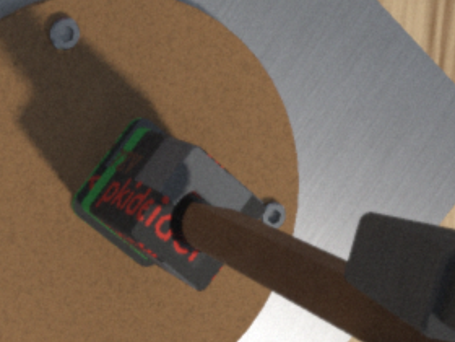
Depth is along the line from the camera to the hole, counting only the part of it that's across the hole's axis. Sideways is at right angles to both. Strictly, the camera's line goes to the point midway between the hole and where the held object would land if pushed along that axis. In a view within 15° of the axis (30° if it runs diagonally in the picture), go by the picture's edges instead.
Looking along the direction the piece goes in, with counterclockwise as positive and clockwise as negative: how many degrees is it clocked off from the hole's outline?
27°
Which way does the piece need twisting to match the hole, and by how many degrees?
Clockwise, 27°
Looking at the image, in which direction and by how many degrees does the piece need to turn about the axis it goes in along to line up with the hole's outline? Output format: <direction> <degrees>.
clockwise 27
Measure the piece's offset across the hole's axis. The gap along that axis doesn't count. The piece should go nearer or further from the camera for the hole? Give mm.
Further, 4 mm.
